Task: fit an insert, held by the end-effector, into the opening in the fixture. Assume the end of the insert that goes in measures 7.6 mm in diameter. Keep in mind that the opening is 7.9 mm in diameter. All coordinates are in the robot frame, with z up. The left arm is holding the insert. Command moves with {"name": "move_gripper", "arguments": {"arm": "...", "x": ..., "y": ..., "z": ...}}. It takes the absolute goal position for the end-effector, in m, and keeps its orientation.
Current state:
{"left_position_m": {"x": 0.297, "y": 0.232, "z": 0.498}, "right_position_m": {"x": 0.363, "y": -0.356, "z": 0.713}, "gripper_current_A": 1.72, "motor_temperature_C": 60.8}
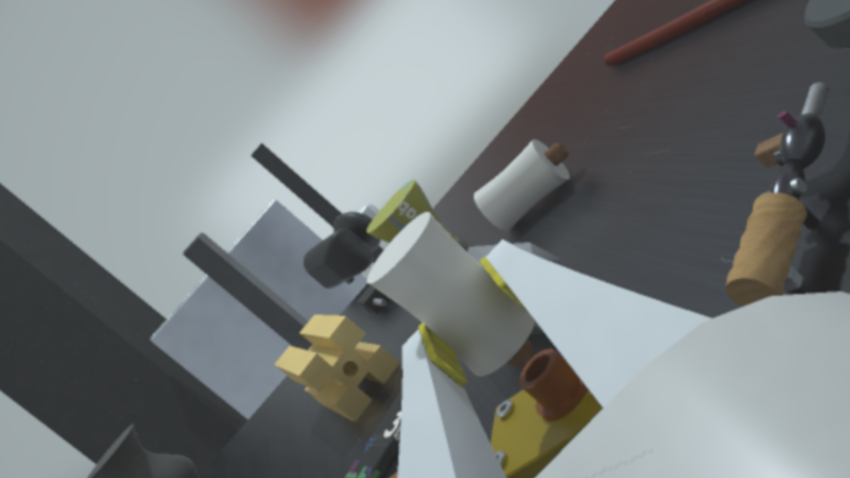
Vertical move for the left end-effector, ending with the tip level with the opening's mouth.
{"name": "move_gripper", "arguments": {"arm": "left", "x": 0.297, "y": 0.232, "z": 0.494}}

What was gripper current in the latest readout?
1.72 A
